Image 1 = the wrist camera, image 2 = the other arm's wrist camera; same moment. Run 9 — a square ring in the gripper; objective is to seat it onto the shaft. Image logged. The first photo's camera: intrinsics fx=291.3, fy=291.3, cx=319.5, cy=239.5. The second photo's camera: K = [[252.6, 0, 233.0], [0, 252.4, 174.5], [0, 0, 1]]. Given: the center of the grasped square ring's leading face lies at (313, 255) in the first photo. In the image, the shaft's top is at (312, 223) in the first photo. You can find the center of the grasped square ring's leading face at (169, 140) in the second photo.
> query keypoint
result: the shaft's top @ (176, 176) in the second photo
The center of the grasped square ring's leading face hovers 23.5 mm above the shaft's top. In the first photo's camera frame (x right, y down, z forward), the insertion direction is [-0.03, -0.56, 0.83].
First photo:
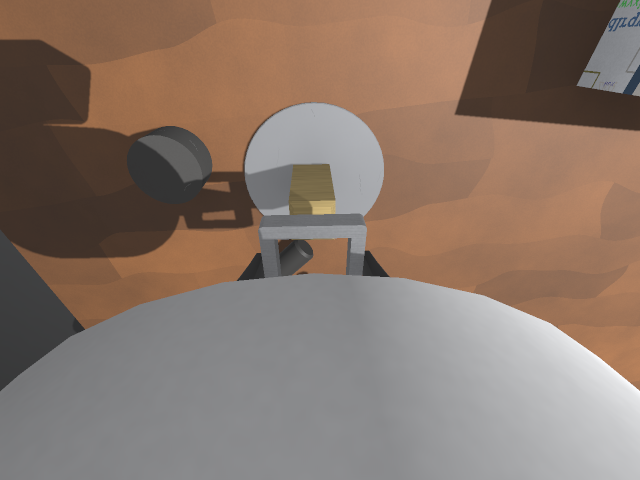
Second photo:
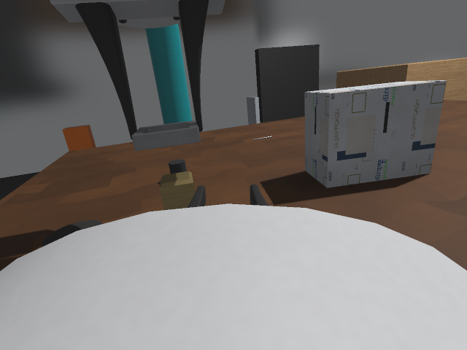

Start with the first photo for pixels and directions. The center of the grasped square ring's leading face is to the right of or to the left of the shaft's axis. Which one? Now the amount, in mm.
0.0 mm
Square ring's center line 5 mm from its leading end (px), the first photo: (313, 263)
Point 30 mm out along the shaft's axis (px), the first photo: (313, 266)
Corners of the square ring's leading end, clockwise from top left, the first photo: (260, 215), (363, 213), (356, 288), (270, 290)
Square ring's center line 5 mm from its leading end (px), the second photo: (167, 132)
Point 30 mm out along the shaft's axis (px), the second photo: (167, 130)
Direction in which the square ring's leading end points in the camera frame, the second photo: [0.10, 0.94, 0.34]
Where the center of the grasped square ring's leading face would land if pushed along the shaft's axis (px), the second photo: (176, 176)
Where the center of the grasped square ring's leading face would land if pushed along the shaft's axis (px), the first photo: (312, 223)
